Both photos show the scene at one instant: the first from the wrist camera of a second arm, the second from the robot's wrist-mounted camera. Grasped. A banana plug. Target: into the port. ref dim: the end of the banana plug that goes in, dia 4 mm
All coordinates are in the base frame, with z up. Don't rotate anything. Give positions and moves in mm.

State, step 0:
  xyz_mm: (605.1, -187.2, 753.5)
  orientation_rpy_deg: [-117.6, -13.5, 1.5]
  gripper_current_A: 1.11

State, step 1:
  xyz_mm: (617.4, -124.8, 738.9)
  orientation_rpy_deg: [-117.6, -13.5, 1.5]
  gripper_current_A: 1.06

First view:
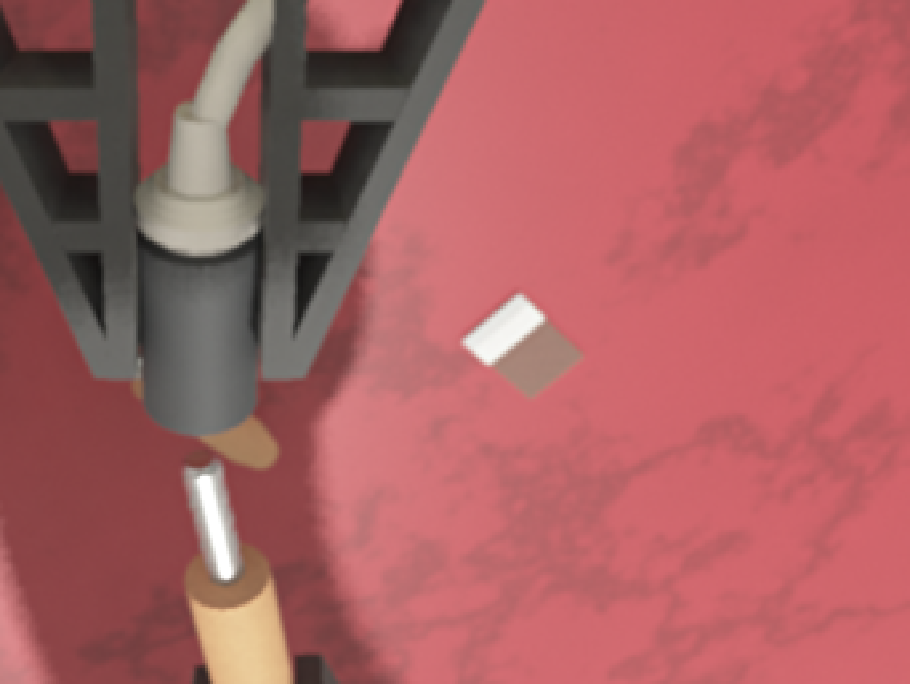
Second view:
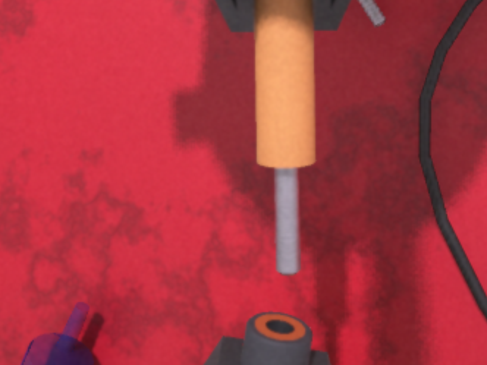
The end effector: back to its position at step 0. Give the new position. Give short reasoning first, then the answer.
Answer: Now at (617.4, -124.8, 738.9)
Move by (-12.3, -62.4, 14.6)
x: 617.4 - 12.3 = 605.1
y: -124.8 - 62.4 = -187.2
z: 738.9 + 14.6 = 753.5
Answer: (605.1, -187.2, 753.5)

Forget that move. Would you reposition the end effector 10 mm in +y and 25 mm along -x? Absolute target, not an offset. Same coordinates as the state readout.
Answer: (592.4, -114.8, 738.9)
